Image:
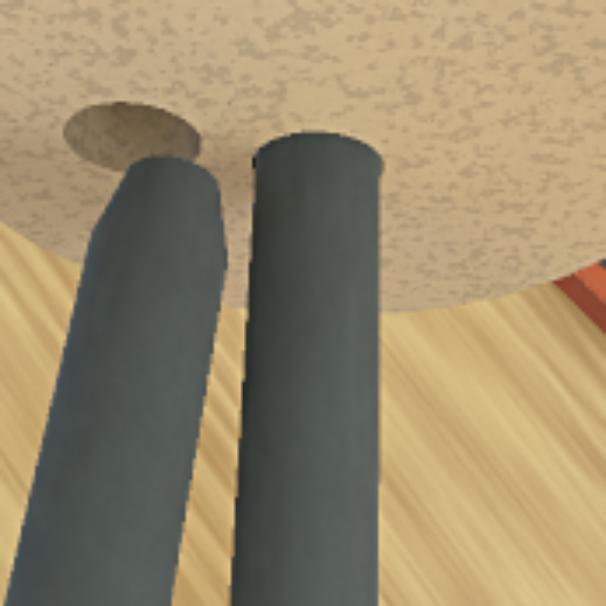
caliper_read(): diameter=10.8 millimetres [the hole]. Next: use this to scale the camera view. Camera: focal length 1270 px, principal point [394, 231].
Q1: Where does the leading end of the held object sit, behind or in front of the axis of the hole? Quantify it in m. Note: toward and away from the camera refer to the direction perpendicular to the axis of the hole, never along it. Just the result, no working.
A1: 0.0017 m in front
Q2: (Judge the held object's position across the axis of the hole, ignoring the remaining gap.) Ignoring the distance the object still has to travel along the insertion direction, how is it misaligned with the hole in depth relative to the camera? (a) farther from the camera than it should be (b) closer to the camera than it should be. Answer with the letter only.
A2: b
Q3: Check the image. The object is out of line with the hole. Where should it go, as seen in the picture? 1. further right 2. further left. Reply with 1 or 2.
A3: 2
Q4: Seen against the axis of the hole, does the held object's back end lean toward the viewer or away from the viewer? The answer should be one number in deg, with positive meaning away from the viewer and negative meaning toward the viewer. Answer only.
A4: -3
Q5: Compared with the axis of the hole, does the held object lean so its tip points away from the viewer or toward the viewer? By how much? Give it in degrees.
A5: 3° away
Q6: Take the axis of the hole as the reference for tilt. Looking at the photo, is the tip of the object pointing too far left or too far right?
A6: It's pointing too far right.
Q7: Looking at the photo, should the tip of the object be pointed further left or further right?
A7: It should be pointed further left.
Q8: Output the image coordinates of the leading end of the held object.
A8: [173, 182]
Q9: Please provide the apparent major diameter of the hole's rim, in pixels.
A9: 139
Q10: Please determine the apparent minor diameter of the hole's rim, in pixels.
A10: 71
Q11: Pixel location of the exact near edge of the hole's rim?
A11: [136, 103]
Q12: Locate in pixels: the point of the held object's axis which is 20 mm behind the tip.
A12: [124, 424]
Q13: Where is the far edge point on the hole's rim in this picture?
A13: [130, 173]
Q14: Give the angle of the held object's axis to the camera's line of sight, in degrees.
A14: 58
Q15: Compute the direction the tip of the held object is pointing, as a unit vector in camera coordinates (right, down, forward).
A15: [0.07, -0.85, 0.52]
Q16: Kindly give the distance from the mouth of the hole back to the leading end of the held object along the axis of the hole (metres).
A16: 0.0044
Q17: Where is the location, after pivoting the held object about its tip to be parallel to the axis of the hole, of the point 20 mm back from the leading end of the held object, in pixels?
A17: [149, 431]
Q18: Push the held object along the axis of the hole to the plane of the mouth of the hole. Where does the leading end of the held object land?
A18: [177, 133]
